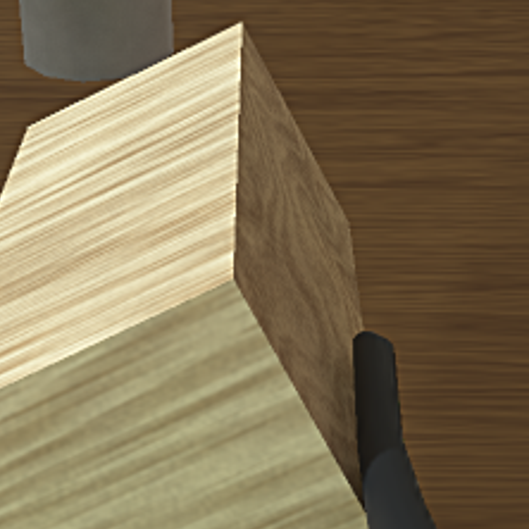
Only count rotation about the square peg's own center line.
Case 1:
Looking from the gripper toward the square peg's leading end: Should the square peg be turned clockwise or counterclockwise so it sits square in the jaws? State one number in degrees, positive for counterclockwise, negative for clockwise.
-26

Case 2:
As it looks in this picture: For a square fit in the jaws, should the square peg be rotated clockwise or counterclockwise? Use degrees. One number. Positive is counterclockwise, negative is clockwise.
-26

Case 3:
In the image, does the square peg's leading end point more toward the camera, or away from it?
away

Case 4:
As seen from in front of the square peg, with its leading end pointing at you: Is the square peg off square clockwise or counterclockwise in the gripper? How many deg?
clockwise, 26°

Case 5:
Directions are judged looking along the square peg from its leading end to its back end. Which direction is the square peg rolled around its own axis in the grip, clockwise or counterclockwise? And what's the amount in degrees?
clockwise, 26°
